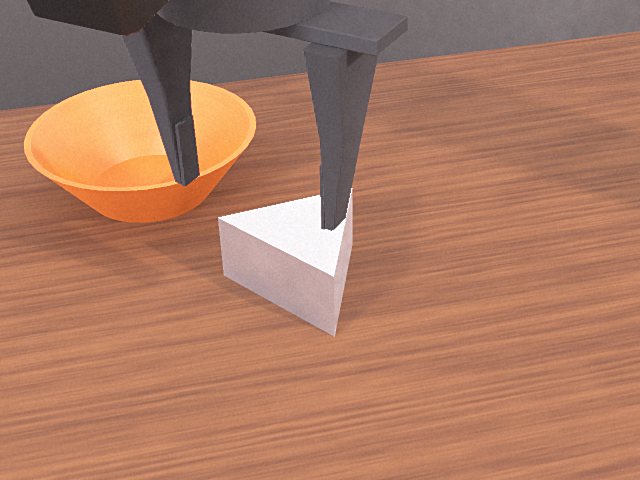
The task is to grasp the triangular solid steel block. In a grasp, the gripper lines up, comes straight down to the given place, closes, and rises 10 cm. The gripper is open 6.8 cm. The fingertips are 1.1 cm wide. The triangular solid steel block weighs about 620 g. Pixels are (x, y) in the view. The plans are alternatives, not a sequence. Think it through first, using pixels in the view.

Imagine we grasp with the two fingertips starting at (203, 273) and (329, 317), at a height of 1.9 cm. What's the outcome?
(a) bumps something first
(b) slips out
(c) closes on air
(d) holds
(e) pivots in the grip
Way in: clear.
Between the pads: nothing. They close 0.3 cm to the side of it.
Answer: c

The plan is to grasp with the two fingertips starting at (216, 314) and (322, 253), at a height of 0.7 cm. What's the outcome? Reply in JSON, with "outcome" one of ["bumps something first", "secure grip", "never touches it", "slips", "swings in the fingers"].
Way in: a finger hits the triangular solid steel block at (316, 202).
Answer: {"outcome": "bumps something first"}
